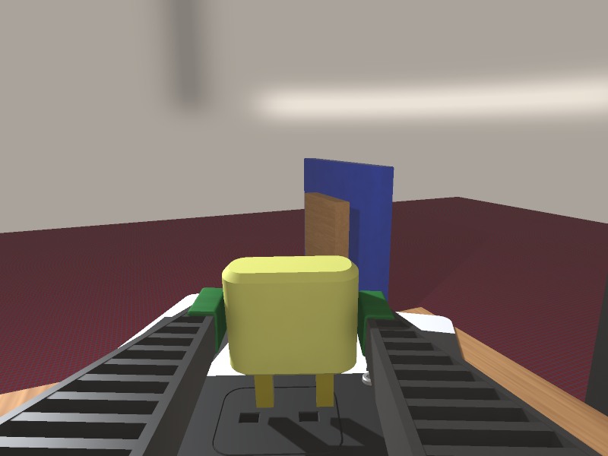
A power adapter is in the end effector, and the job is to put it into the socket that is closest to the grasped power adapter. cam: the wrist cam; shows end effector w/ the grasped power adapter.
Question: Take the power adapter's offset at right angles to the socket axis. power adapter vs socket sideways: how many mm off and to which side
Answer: 6 mm, right
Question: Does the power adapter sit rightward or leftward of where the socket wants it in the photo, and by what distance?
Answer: Rightward, 6 mm
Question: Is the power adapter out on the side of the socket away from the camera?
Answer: Yes
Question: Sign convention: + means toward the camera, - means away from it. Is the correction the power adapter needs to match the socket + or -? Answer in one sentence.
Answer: The correction is +.
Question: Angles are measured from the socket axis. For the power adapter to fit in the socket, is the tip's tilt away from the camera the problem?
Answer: Yes
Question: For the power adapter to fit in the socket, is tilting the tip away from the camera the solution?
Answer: No
